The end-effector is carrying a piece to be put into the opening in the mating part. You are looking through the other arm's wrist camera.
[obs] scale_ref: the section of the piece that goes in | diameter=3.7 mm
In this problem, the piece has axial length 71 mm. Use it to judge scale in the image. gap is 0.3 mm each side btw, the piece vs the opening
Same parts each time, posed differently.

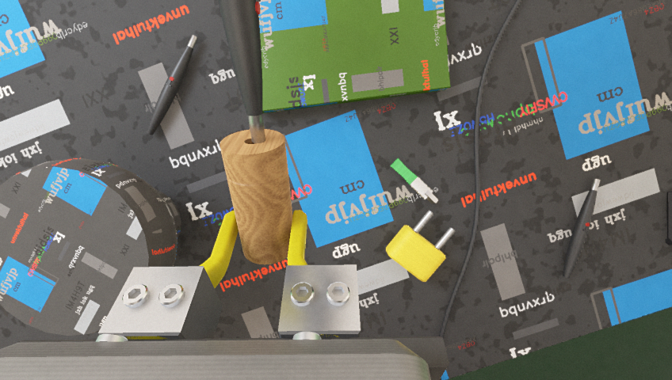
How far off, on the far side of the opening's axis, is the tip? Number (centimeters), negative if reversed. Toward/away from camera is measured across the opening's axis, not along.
-0.09
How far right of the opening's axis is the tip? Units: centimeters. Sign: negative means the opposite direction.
0.16
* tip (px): (258, 140)
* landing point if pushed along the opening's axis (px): (259, 141)

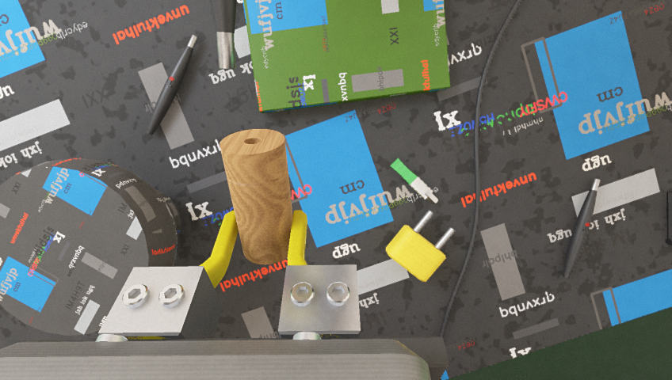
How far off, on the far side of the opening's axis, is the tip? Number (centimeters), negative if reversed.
-0.11
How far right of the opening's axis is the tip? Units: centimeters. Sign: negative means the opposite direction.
-0.31
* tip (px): (227, 68)
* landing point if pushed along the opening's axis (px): (241, 143)

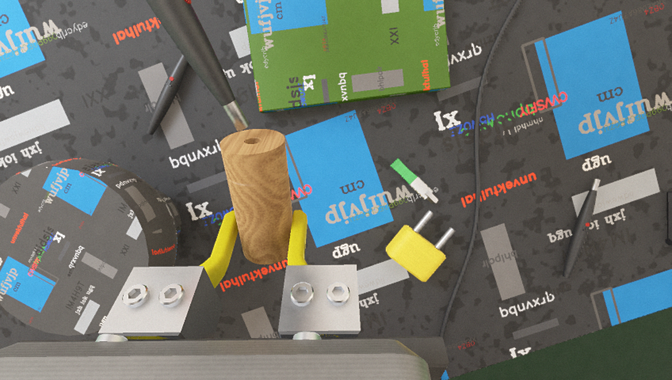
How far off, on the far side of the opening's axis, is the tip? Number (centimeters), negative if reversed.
0.31
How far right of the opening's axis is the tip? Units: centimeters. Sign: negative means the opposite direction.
-0.19
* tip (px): (243, 127)
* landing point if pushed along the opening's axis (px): (245, 137)

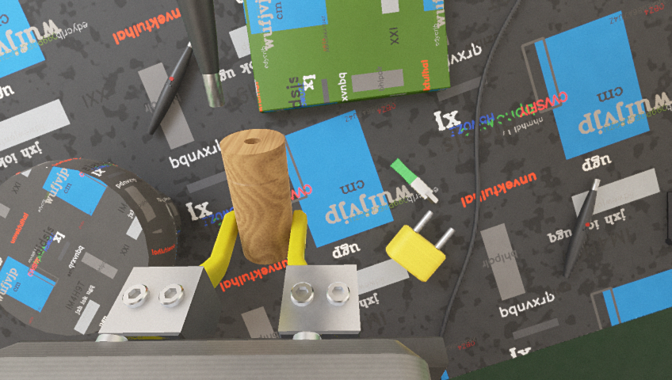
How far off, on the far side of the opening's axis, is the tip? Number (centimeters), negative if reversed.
-0.17
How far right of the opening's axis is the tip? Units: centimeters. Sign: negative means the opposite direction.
-0.70
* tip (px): (217, 104)
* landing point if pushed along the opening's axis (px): (226, 146)

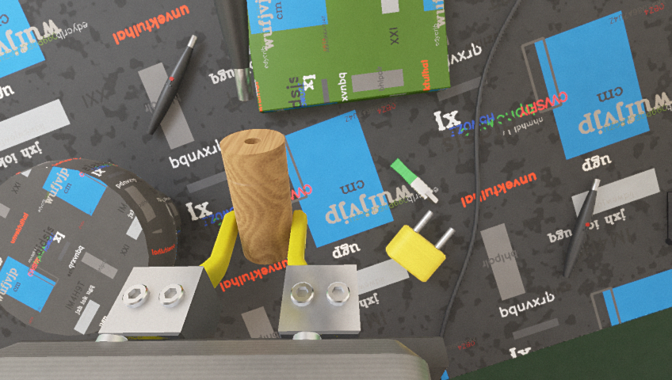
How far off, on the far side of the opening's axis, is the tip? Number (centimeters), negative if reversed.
0.00
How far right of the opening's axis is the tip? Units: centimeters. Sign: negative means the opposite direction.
0.00
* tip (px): (246, 98)
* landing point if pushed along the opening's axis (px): (252, 140)

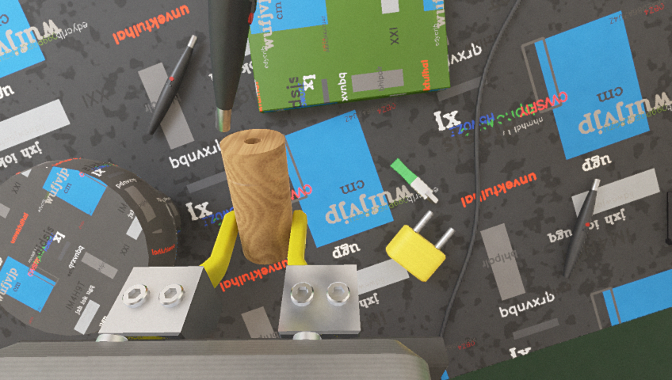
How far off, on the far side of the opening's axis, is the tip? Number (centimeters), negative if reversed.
0.31
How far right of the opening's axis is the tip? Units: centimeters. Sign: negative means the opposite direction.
-0.69
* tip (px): (223, 127)
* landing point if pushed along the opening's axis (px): (225, 139)

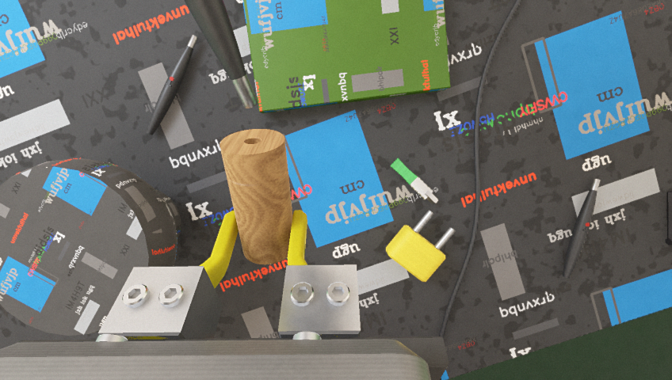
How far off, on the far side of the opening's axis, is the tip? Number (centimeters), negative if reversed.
-0.05
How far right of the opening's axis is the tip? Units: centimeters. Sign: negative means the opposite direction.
0.10
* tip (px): (251, 105)
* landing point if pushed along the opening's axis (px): (256, 140)

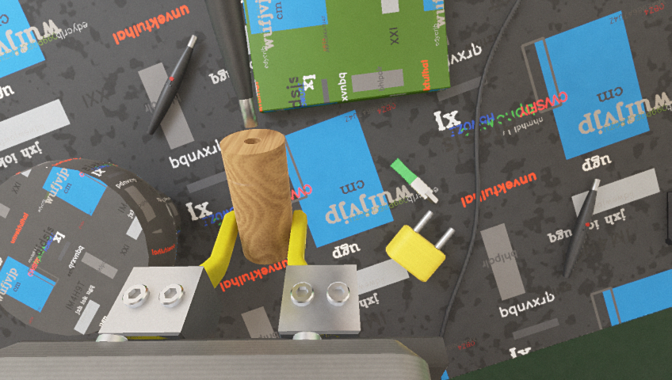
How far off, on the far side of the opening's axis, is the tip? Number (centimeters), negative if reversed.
0.30
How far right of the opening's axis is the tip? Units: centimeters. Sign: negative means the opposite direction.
0.03
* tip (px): (251, 125)
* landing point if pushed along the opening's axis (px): (253, 136)
